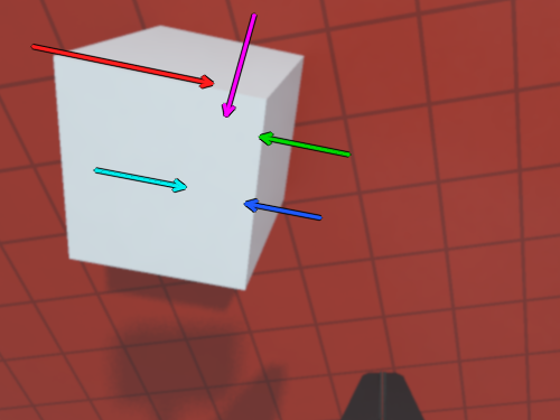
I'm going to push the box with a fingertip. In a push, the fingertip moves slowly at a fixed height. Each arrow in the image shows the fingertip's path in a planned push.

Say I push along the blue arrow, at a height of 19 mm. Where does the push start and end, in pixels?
From [320, 217] to [246, 203]

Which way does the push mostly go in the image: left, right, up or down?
left

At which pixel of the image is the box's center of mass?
[199, 146]

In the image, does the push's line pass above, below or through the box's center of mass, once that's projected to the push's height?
Below it

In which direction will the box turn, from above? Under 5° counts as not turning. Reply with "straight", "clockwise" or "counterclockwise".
clockwise
